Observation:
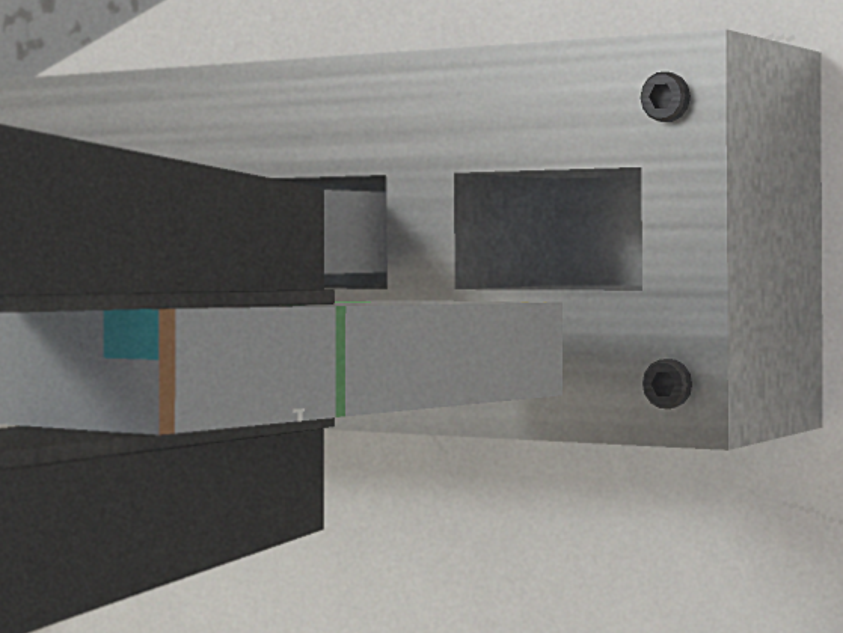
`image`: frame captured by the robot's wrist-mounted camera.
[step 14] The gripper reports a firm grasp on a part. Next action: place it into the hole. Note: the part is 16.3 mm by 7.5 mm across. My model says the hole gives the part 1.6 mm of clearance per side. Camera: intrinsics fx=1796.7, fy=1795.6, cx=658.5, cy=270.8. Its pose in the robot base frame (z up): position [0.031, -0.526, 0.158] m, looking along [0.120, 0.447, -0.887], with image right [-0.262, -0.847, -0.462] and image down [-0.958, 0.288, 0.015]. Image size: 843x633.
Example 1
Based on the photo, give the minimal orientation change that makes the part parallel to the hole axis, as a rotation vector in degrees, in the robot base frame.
[3, -2, 0]

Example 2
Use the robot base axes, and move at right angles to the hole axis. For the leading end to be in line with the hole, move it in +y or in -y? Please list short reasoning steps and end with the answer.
Move down in the image ≈ -9.8 mm, along [-0.97, 0.25, 0.00]
Move away from the camera ≈ 0.1 mm, along [0.25, 0.97, 0.00]
y: -9.8 × 0.25 + 0.1 × 0.97 = -2.4 mm
Answer: -y

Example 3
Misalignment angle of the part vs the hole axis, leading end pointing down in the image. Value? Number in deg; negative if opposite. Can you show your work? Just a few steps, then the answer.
Leading end at [481, 346]
30 mm back along its center line: [219, 360]
If it were straight, that would be at [239, 369]
The difference has a component of 9.9 px up in the image
At about 14.58 px/mm, that's 9.9 / 14.58 = 0.7 mm
Its rear end leans asin(0.7 / 30) = 1° that way, so its leading end points down in the image
Answer: 1

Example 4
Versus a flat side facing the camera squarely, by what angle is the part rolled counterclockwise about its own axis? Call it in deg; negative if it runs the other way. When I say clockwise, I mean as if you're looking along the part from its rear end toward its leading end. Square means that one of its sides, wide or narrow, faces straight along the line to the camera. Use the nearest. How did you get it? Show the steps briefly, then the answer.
Across its leading end, its midline runs from [481, 391] to [481, 301]
Square to the camera, that would run from [483, 392] to [479, 301]
So it's rolled about 4° clockwise
Answer: -4

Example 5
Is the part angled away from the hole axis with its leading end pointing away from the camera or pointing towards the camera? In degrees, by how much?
towards, 3°

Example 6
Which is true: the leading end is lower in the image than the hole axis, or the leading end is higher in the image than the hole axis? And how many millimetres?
lower, 9.8 mm

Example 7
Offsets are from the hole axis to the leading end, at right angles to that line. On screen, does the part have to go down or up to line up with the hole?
Up

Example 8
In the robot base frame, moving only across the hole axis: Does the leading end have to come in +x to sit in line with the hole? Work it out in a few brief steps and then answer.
Move down in the image ≈ -9.8 mm, along [-0.97, 0.25, 0.00]
Move away from the camera ≈ 0.1 mm, along [0.25, 0.97, 0.00]
x: -9.8 × -0.97 + 0.1 × 0.25 = 9.5 mm
Answer: yes

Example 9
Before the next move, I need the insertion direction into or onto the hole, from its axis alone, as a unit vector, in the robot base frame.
[0.00, 0.00, -1.00]

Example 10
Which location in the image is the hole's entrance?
[545, 230]

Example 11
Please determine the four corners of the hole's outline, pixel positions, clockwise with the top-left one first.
[453, 172], [641, 166], [642, 290], [454, 289]

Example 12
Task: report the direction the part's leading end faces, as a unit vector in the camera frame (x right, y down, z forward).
[0.51, 0.00, 0.86]

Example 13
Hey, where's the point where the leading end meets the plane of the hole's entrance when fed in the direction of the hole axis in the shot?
[551, 339]
